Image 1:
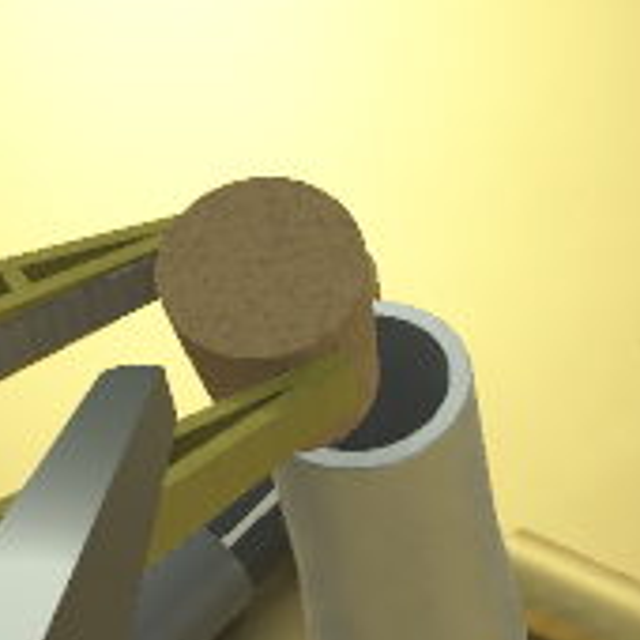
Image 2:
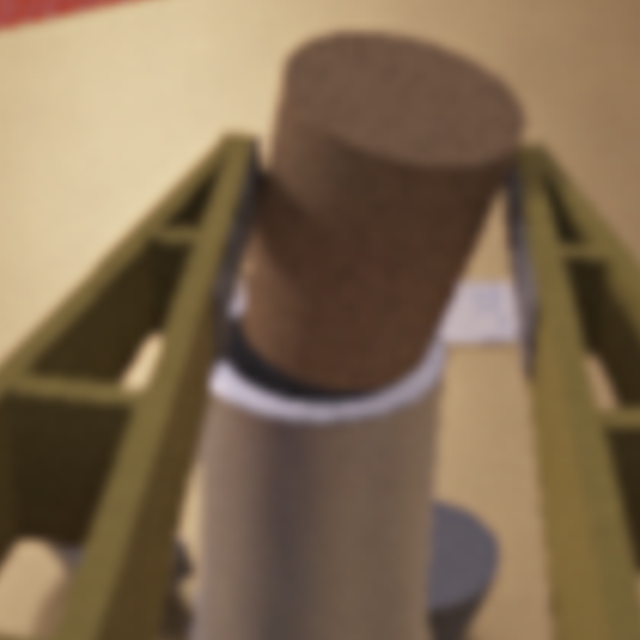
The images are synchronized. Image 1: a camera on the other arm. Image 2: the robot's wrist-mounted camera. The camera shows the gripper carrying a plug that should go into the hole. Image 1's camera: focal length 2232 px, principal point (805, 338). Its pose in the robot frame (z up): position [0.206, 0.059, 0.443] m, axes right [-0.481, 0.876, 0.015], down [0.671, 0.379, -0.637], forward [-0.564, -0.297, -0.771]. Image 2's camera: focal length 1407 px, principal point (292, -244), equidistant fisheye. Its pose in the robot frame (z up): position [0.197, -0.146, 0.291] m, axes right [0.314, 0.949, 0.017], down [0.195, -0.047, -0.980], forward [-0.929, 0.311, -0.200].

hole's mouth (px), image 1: (362, 381)
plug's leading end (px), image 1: (295, 379)
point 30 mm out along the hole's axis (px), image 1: (332, 245)
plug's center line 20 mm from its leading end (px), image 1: (276, 313)
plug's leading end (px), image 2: (335, 324)
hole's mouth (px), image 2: (320, 344)
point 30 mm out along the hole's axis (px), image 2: (327, 141)
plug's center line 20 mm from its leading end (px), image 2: (376, 192)
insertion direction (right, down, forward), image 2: [-0.02, 0.98, 0.20]
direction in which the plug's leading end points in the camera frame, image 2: [-0.21, 0.93, 0.29]
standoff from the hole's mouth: 10.6 mm
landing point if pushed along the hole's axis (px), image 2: (333, 394)
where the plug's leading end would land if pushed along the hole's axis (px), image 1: (307, 425)
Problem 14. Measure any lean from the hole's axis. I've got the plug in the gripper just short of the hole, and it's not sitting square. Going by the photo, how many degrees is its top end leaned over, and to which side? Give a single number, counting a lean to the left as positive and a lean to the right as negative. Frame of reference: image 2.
-11°
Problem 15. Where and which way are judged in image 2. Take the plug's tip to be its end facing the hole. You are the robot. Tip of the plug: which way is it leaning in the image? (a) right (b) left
b
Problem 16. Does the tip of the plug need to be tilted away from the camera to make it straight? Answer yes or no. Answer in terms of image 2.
no
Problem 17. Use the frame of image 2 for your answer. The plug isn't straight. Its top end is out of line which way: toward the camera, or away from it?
toward
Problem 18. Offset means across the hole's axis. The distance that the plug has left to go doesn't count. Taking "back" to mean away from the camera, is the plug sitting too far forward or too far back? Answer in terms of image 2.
too far forward
